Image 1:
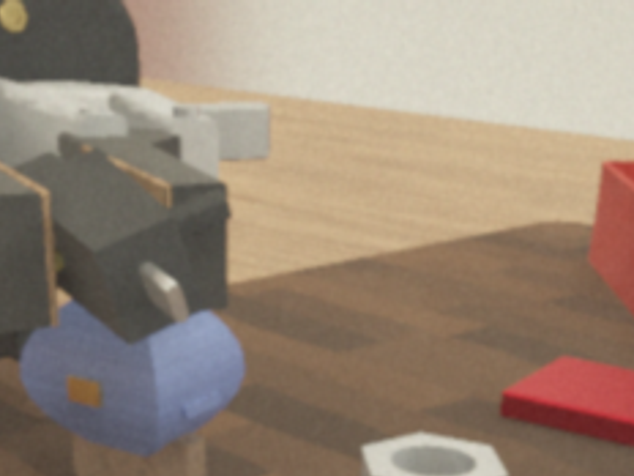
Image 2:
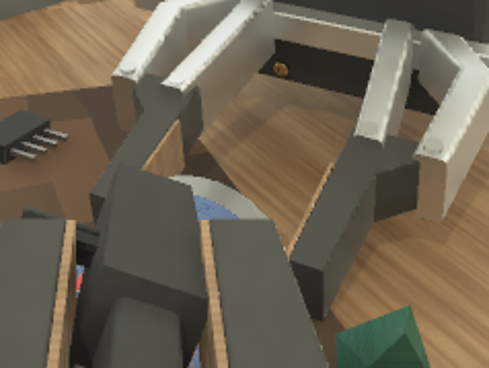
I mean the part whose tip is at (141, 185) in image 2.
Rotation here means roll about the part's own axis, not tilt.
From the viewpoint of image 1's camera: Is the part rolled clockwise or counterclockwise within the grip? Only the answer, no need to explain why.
counterclockwise
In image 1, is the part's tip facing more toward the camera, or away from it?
toward
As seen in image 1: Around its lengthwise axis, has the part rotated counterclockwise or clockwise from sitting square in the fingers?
counterclockwise
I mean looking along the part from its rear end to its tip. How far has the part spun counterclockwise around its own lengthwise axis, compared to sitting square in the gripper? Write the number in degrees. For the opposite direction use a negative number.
-19.3
